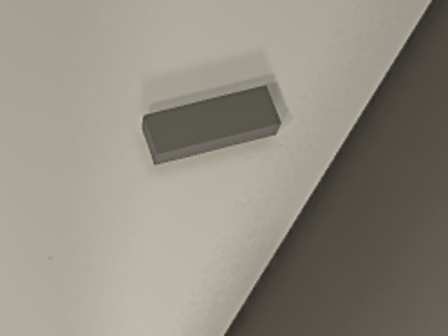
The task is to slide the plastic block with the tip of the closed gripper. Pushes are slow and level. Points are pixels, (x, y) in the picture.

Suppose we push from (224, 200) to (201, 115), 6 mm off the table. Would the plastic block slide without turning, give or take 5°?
No.
